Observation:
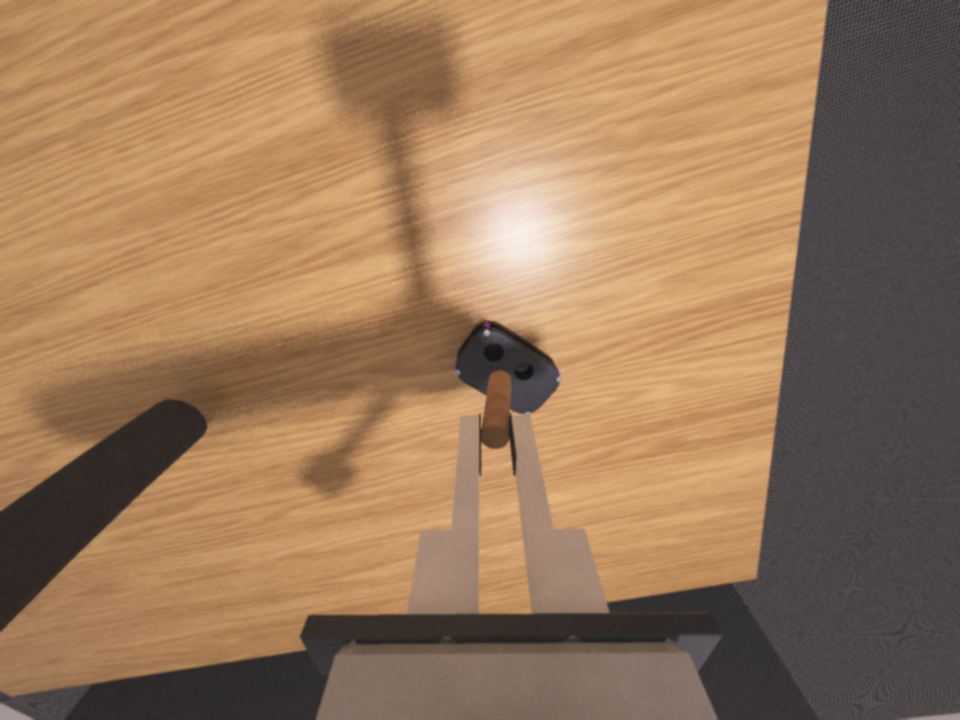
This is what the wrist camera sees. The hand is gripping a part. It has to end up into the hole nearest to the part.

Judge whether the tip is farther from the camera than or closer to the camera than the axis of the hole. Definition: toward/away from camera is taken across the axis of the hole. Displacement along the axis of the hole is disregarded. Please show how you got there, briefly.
Tip at (499, 380), hole at (493, 352)
Gap along the axis ≈ 34.9 mm
Pushed straight in, it lands at (497, 357)
Its miss has a component of 5.1 px farther from the camera
Scale that way ≈ 1.18 px/mm
Offset = 5.1 / 1.18 = 4.3 mm
Final answer: farther
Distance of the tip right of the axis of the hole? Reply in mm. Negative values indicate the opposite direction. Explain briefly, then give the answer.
Tip at (499, 380), hole at (493, 352)
Gap along the axis ≈ 34.9 mm
Pushed straight in, it lands at (497, 357)
Its miss has a component of 3.4 px right
Scale that way ≈ 1.32 px/mm
Offset = 3.4 / 1.32 = 2.6 mm
Final answer: 2.6
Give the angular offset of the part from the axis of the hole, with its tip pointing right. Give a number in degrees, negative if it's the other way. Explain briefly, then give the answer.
Tip at (499, 380)
50 mm back along its center line: (495, 426)
If it were straight, that would be at (504, 426)
The difference has a component of 9.1 px left
At about 1.85 px/mm, that's 9.1 / 1.85 = 4.9 mm
Its tail end leans asin(4.9 / 50) = 6° that way, so its tip points right
Final answer: 6
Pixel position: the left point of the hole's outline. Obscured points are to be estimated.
(483, 353)
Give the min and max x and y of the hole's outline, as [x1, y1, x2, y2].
[483, 343, 503, 361]
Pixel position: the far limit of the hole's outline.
(494, 361)
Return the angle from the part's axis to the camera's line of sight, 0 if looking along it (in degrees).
30°
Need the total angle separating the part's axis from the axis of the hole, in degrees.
6°
